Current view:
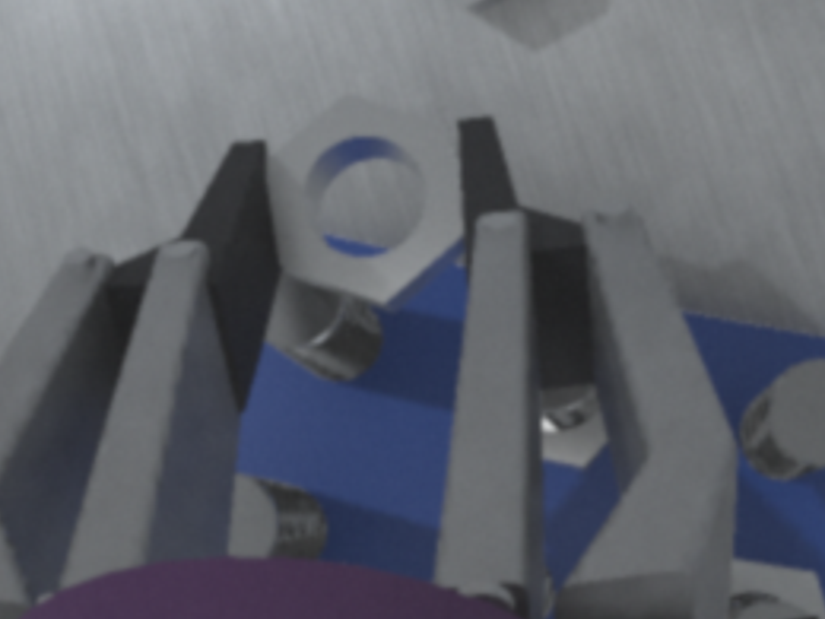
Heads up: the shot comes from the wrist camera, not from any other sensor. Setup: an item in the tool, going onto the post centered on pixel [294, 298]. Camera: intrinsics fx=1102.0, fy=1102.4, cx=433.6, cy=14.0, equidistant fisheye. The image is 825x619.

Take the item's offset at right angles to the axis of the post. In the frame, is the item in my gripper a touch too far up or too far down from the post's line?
up

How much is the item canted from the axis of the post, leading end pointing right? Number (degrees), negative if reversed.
-4

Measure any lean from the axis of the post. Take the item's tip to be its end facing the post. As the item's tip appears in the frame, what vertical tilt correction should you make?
Tip tilted down

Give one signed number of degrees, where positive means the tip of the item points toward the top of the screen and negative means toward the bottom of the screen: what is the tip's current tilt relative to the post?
7

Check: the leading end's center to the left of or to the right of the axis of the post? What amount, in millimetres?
right, 17 mm

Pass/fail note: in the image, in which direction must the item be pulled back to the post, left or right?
Left

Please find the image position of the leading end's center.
(376, 214)

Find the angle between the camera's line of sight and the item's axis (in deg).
13 degrees

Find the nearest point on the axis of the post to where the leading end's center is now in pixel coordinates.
(284, 289)
